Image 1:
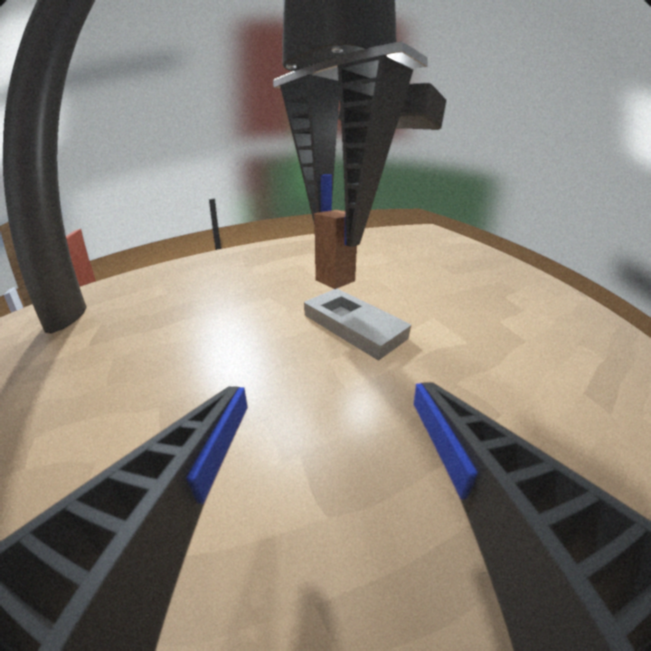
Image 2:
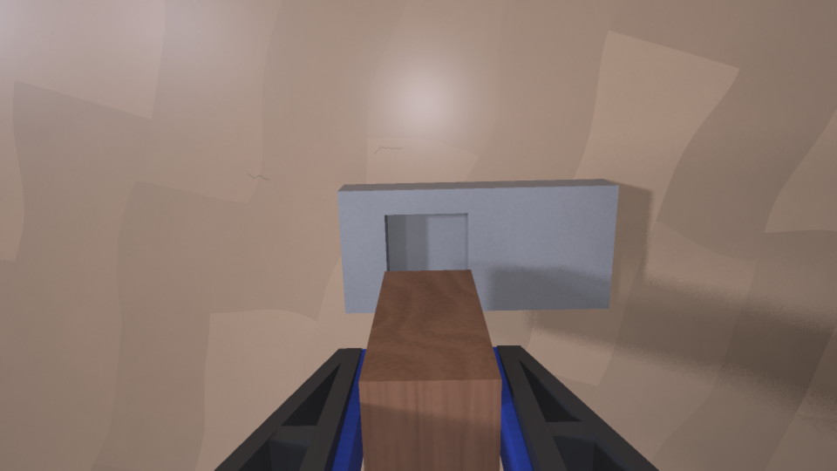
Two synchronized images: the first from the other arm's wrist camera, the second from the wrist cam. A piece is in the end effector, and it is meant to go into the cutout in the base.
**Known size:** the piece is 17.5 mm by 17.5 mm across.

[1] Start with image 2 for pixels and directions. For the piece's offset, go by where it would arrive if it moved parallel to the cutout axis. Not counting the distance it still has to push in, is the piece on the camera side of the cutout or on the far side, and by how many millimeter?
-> On the far side, 6.1 mm.
